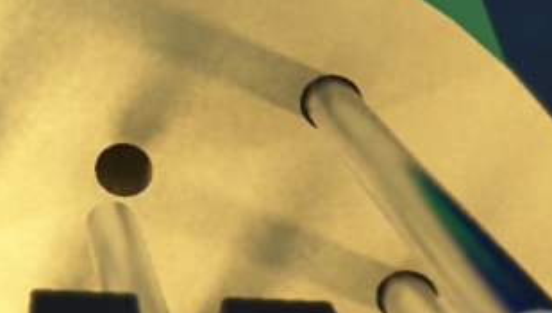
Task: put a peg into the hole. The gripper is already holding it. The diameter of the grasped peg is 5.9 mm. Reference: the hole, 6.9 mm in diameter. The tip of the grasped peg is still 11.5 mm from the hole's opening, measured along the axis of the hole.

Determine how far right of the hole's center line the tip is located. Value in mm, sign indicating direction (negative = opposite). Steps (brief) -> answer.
Tip at (112, 226), hole at (123, 170)
Gap along the axis ≈ 11.5 mm
Pushed straight in, it lands at (106, 180)
Its miss has a component of 18.3 px left
Scale that way ≈ 8.31 px/mm
Offset = 18.3 / 8.31 = 2.2 mm
Answer: -2.2
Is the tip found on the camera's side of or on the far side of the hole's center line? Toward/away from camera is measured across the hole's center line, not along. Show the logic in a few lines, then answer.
Tip at (112, 226), hole at (123, 170)
Gap along the axis ≈ 11.5 mm
Pushed straight in, it lands at (106, 180)
Its miss has a component of 9.0 px away from the camera
Scale that way ≈ 7.85 px/mm
Offset = 9.0 / 7.85 = 1.1 mm
Answer: Far side
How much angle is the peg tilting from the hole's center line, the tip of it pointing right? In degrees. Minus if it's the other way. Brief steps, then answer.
Tip at (112, 226)
10 mm back along its center line: (125, 276)
If it were straight, that would be at (117, 276)
The difference has a component of 7.9 px right
At about 10.28 px/mm, that's 7.9 / 10.28 = 0.8 mm
Its tail end leans asin(0.8 / 10) = 5° that way, so its tip points left
Answer: -5
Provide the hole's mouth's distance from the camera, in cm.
11.6 cm
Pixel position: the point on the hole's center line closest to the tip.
(131, 215)
